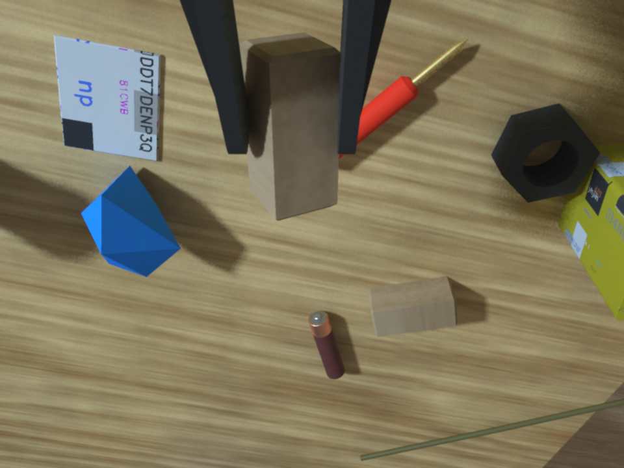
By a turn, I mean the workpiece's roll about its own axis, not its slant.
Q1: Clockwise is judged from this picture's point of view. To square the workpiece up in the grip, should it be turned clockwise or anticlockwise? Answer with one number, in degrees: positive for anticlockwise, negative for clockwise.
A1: -27.2
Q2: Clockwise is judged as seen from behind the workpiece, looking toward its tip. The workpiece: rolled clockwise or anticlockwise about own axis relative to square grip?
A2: Anticlockwise
